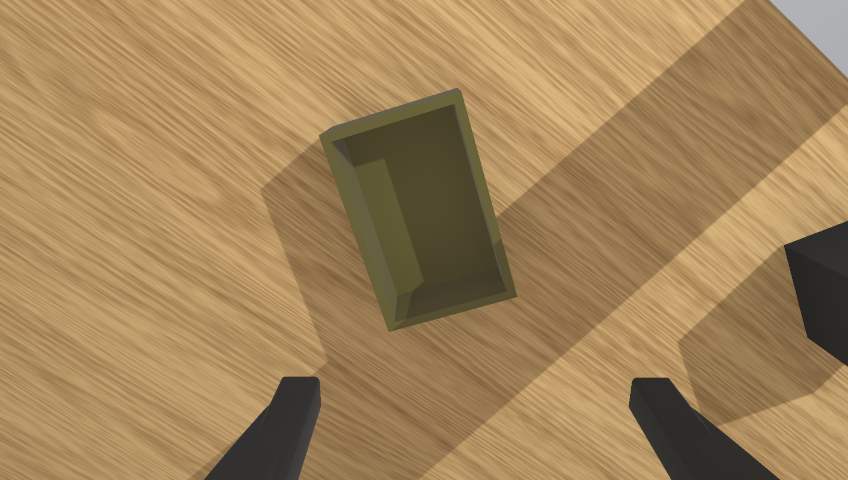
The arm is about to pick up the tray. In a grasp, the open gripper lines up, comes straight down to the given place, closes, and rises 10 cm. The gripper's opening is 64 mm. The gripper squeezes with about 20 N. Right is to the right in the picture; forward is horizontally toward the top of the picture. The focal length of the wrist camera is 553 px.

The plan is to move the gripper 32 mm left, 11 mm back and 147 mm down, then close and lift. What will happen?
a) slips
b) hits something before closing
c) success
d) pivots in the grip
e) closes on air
c

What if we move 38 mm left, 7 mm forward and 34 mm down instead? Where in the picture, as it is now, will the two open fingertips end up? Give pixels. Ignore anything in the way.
[199, 295] and [443, 295]

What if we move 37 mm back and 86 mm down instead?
[368, 348] and [538, 349]

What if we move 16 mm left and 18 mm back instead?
[250, 464] and [544, 465]

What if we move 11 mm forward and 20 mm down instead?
[333, 304] and [605, 304]

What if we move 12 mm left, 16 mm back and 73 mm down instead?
[328, 312] and [515, 313]

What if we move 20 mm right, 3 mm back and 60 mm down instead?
[419, 292] and [624, 292]

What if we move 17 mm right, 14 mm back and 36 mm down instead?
[407, 362] and [639, 362]
